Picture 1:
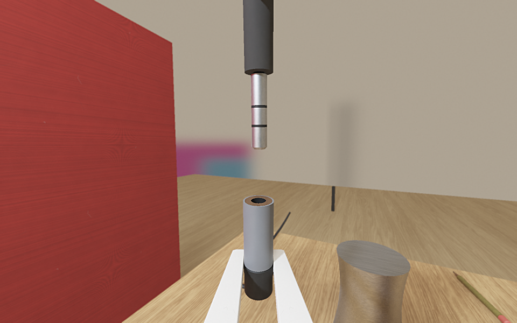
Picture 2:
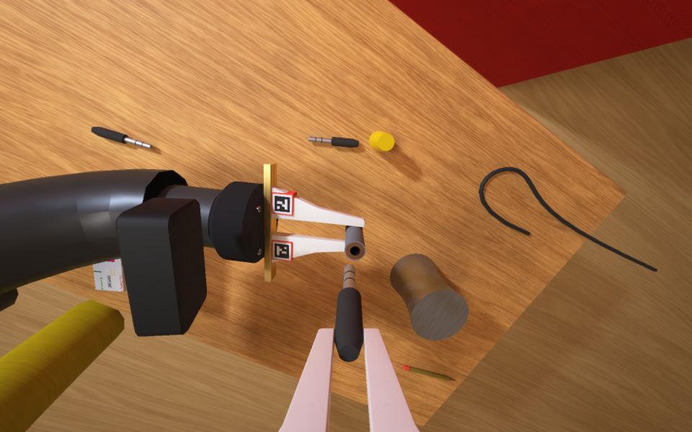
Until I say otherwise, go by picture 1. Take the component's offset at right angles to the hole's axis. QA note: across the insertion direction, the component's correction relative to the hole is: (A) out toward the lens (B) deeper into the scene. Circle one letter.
B
